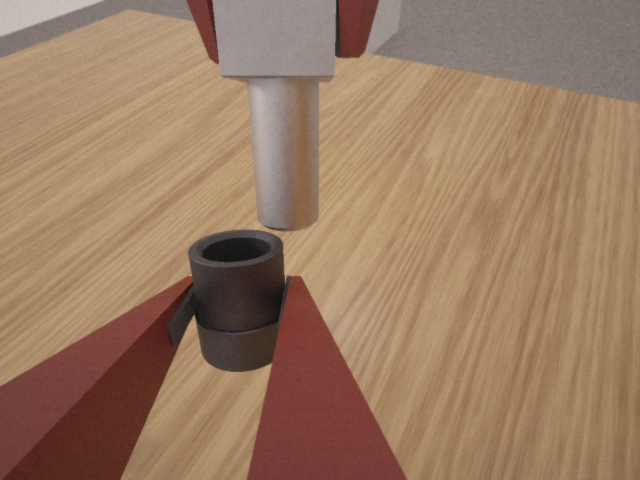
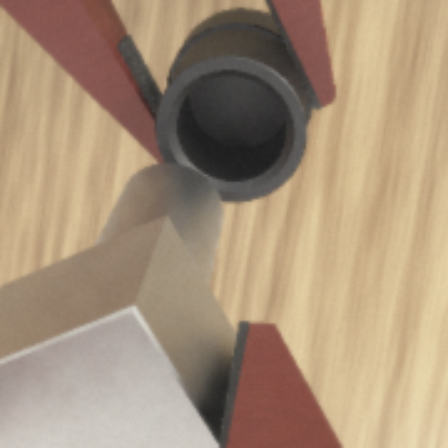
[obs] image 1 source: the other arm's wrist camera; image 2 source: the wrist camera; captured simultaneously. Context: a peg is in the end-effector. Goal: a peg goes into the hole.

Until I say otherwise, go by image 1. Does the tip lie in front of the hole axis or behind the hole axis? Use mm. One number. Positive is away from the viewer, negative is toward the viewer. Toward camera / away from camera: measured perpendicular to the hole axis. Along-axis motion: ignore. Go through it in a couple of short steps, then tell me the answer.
Image 1: tip at (288, 222), hole at (236, 245)
Image 2: tip at (172, 208), hole at (231, 133)
Let g be the gap along the axis, d the offset away from image 1's camera, and s the offset to the right in image 1
s ≈ 20.2 mm
In image 1 it looks 6.9 mm out along the axis: 0.92 g + 0.38 d - 0.03 s = 6.9
In image 2 it looks -8.7 mm across the axis (right is positive): 0.77 d - 0.64 s = -8.7
Solving: g = 5.9 mm, d = 5.5 mm
Final answer: +5.5

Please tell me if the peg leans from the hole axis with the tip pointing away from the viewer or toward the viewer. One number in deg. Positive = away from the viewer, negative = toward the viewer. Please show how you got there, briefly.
If it were straight, the peg would be seen about 71° from end-on
It's seen about 71° from end-on
Its rear end leans 71 - 71 = 0°
Final answer: 0
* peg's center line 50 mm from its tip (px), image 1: (283, 79)
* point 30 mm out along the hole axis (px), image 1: (227, 163)
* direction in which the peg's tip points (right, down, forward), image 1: [0.00, 0.91, 0.41]
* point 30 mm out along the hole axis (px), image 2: (217, 184)
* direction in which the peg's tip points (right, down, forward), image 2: [0.02, -0.48, 0.88]
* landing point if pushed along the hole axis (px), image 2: (176, 197)
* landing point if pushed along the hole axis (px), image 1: (289, 236)
